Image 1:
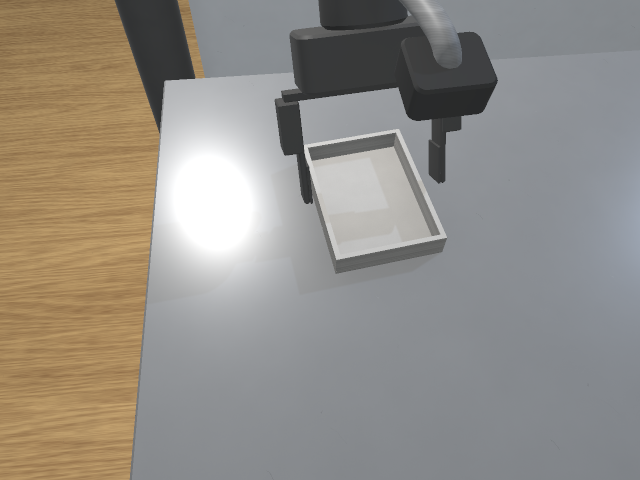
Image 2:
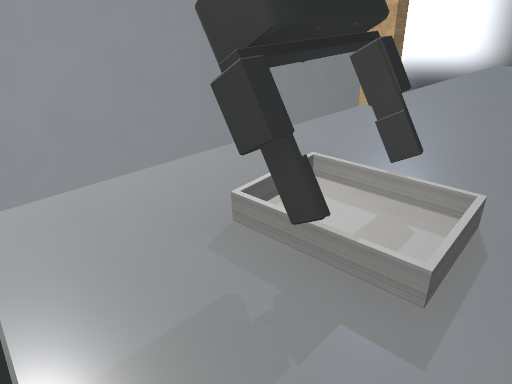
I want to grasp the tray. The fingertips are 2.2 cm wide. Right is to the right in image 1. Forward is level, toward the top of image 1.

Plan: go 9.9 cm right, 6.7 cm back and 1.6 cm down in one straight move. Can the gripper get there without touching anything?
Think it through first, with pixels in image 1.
Path of the gripper's tip: (373, 188) to (506, 271)
Height above the table: 2.9 cm to 1.3 cm
After 6.8 cm, a finger hits the tray at (383, 245).
Answer: No.
